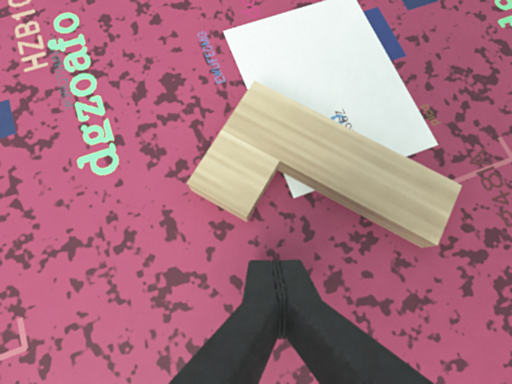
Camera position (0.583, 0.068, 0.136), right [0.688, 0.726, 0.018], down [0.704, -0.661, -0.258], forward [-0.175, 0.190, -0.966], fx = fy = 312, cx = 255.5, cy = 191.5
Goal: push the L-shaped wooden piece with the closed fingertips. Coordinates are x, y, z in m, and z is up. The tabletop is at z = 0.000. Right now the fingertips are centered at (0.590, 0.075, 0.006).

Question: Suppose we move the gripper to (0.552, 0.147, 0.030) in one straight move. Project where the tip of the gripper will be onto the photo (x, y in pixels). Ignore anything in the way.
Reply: (342, 73)

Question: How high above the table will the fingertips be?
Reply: 0.030 m

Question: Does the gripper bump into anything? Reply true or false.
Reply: false

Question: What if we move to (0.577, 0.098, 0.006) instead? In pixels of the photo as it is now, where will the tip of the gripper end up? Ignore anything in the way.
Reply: (290, 215)
